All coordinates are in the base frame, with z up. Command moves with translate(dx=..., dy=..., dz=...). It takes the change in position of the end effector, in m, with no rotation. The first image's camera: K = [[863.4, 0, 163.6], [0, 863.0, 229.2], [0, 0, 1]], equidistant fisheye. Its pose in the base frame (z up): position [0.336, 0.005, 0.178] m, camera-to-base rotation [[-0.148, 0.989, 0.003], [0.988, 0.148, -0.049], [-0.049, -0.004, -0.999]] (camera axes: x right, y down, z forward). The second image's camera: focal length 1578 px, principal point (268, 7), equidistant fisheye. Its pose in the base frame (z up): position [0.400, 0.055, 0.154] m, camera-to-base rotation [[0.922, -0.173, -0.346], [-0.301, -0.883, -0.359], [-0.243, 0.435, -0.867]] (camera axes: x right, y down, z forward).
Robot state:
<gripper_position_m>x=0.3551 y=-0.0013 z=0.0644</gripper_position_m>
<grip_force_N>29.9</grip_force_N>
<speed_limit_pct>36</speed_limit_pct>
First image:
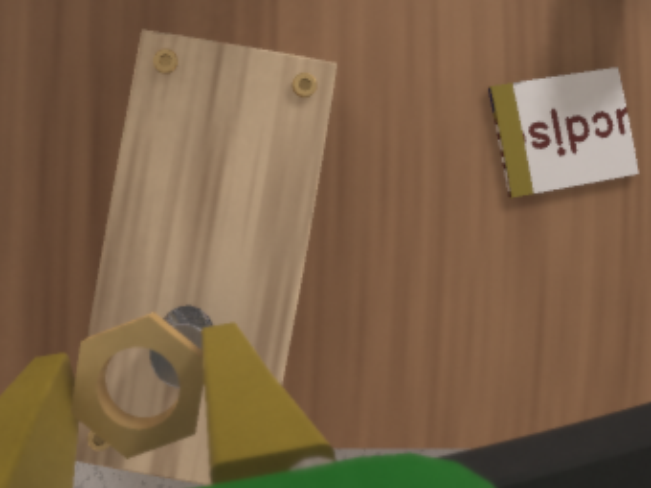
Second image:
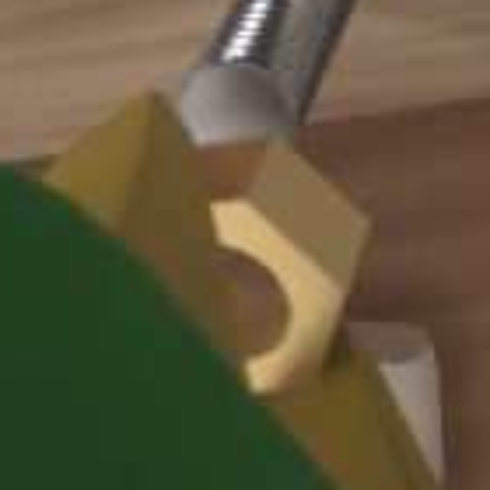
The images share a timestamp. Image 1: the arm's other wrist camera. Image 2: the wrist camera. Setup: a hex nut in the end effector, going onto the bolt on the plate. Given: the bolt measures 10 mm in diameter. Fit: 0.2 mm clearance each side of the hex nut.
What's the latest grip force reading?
29.9 N
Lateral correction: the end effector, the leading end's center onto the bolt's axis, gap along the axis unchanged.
translate(dx=-0.0025, dy=0.0046, dz=0.0000)
